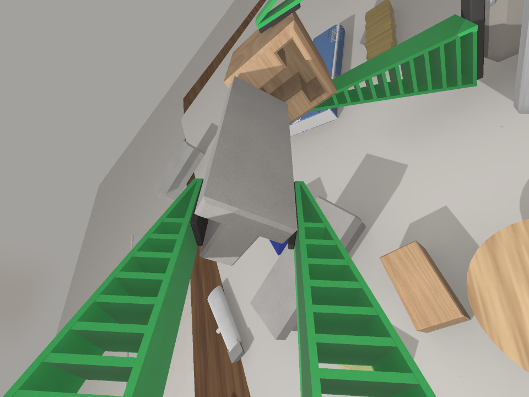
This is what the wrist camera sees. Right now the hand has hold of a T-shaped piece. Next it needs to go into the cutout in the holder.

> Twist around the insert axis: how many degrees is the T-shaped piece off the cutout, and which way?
24°, counterclockwise
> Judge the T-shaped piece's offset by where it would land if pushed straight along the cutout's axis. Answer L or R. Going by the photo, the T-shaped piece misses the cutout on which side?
L
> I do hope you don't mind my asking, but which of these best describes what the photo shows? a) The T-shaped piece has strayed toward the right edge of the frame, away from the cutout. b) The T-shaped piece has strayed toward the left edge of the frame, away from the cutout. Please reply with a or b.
b
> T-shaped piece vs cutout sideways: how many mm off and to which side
18.8 mm, left
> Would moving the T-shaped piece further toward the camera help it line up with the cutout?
Yes
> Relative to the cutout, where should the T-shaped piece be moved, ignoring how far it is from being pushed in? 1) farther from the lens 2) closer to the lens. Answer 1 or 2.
2
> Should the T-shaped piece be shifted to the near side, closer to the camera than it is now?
Yes
